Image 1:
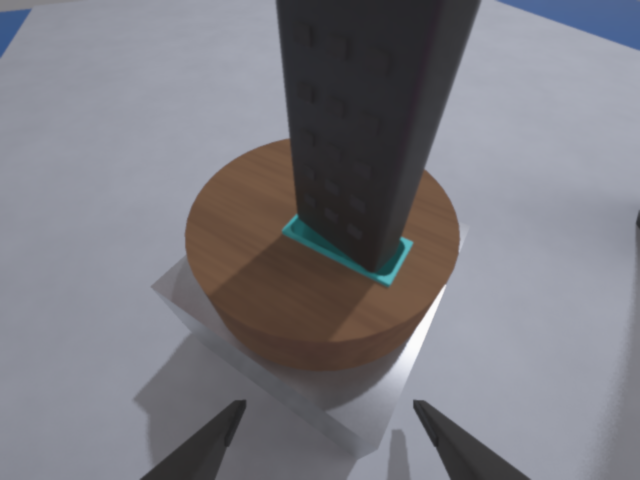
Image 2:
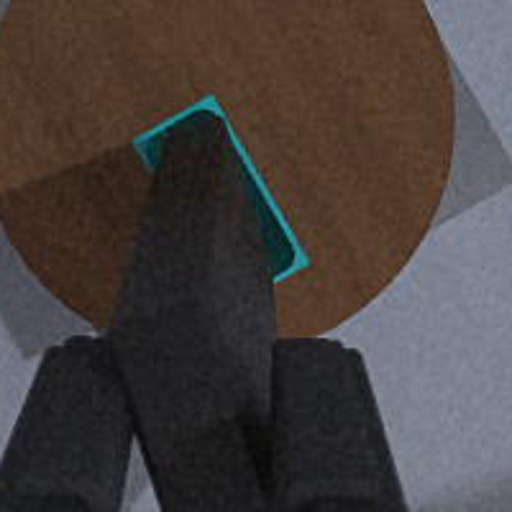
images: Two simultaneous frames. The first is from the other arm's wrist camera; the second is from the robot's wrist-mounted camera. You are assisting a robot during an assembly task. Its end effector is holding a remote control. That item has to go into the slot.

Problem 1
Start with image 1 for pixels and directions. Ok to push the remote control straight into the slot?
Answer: Not yet. Turn the remote control 12 degrees counterclockwise, as seen from its back end. Then push it straight in.
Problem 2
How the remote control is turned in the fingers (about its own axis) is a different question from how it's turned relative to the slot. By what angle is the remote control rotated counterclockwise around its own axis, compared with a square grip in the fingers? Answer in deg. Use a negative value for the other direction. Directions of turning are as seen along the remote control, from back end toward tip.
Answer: 19
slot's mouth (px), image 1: (346, 236)
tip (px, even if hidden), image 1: (344, 234)
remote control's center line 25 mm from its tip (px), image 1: (348, 184)
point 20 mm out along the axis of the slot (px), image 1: (350, 197)
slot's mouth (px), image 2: (220, 202)
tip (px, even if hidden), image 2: (218, 200)
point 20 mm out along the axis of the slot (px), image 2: (220, 227)
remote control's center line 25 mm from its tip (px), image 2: (215, 234)
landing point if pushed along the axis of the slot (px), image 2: (218, 200)
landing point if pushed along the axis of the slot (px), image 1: (344, 235)
